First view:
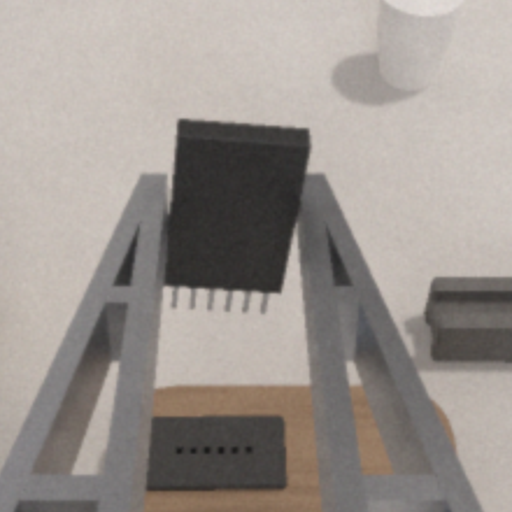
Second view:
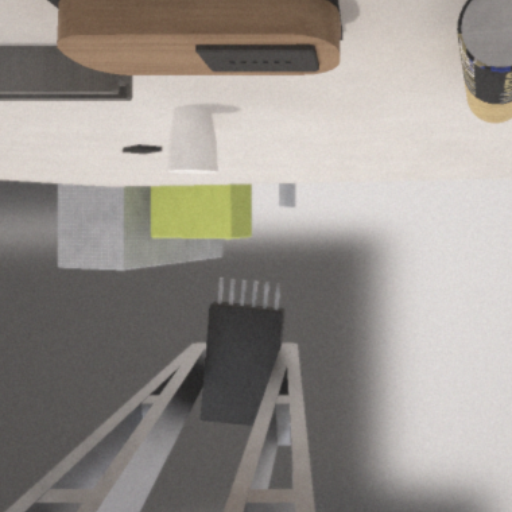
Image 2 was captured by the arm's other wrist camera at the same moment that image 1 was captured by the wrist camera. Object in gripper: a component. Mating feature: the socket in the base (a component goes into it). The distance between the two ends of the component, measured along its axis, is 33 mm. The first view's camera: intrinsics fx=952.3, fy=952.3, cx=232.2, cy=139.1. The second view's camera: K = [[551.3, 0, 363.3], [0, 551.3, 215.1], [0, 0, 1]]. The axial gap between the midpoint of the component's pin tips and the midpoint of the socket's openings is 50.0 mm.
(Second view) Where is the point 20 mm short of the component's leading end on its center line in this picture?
[242, 367]
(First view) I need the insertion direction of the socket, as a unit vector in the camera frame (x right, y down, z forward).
[0.00, 0.66, 0.76]
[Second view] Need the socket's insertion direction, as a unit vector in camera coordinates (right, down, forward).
[0.00, -1.00, 0.08]
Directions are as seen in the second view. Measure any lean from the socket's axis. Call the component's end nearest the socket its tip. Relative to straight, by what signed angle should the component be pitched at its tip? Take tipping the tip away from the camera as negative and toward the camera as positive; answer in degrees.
-10.8°
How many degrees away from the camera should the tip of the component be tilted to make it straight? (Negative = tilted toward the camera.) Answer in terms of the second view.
10.8°
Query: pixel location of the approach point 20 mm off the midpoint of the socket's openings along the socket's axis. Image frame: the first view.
[212, 400]
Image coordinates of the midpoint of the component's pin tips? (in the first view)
[218, 309]
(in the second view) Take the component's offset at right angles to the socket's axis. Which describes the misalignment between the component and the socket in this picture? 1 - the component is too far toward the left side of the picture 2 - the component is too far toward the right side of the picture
1
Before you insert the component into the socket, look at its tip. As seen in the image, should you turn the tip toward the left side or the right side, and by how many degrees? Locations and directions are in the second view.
The left side, 4.0 degrees
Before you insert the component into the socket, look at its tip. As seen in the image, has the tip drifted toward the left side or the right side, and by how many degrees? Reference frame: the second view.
The right side, 4.0 degrees
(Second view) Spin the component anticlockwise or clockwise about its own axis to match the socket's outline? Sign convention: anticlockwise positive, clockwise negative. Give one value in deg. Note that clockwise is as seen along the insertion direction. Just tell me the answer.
0.3
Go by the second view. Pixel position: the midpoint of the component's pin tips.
[250, 280]
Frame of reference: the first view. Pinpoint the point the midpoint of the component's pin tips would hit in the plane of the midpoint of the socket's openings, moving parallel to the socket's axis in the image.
[221, 452]
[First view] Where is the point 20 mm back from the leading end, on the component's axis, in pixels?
[233, 207]
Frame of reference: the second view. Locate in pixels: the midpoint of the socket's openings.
[260, 62]
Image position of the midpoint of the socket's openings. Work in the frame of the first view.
[214, 449]
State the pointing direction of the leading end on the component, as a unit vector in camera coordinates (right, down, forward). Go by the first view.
[-0.10, 0.77, 0.63]
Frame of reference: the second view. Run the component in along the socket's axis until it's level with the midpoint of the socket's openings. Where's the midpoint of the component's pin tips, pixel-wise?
[253, 61]
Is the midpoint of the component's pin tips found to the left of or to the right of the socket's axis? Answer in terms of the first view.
Right
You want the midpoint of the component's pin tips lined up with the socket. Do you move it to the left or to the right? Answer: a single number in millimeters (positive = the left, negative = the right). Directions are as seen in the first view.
1.4
